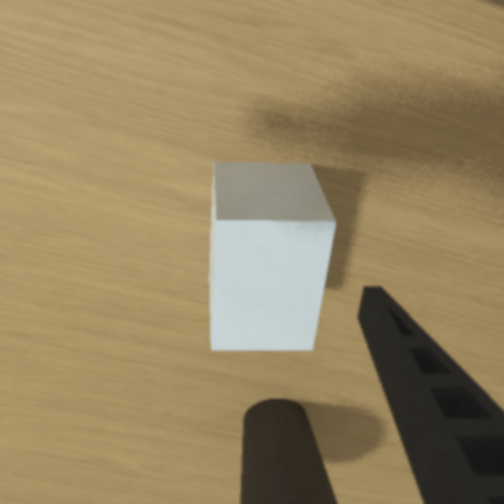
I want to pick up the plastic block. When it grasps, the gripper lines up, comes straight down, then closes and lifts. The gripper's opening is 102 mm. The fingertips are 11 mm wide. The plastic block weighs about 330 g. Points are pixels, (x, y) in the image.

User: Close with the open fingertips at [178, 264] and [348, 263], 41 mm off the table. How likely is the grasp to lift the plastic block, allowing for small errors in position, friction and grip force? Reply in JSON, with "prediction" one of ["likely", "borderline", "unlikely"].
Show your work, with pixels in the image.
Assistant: Way in: clear.
The fingers overlap it by 23 mm from their tips.
Width at the pads: 60 mm
Once gripped, the pads press on it head-on.
Weight: about 330 g
Center of mass: [261, 254], 2 mm horizontally from the middle of where it's gripped
The pads can hold that.
Answer: {"prediction": "likely"}
